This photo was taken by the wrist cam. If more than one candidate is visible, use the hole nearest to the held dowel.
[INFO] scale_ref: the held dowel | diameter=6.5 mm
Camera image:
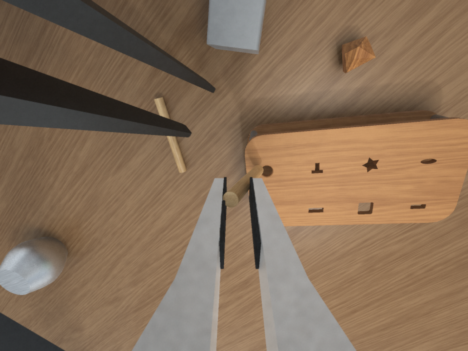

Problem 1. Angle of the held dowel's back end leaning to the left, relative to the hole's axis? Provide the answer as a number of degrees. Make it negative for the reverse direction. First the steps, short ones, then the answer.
Leading end at (258, 170)
50 mm back along its center line: (236, 192)
If it were straight, that would be at (256, 213)
The difference has a component of 19.3 px to the left
At about 2.31 px/mm, that's 19.3 / 2.31 = 8.4 mm
Its back end leans asin(8.4 / 50) = 10° that way, so its leading end points to the right
=> 10

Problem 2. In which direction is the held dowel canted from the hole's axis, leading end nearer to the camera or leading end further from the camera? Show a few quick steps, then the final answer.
Leading end at (258, 170)
50 mm back along its center line: (236, 192)
If it were straight, that would be at (256, 213)
The difference has a component of 18.9 px nearer to the camera
At about 2.01 px/mm, that's 18.9 / 2.01 = 9.4 mm
Its back end leans asin(9.4 / 50) = 11° that way, so its leading end points further from the camera
=> Further

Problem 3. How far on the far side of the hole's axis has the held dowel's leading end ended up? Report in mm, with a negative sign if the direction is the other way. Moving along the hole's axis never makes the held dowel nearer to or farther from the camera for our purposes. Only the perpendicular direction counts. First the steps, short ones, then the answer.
Leading end at (258, 170), hole at (266, 171)
Gap along the axis ≈ 6.1 mm
Pushed straight in, it lands at (258, 166)
Its miss has a component of 4.9 px nearer to the camera
Scale that way ≈ 1.41 px/mm
Offset = 4.9 / 1.41 = 3.5 mm
=> -3.5
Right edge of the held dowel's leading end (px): (263, 170)
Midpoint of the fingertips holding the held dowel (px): (238, 187)
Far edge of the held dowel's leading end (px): (258, 175)
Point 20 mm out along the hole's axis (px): (267, 184)
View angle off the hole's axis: 23°
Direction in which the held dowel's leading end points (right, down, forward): [0.28, -0.22, 0.93]
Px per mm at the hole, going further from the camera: 1.4
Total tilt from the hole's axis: 15°
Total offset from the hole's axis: 6.4 mm
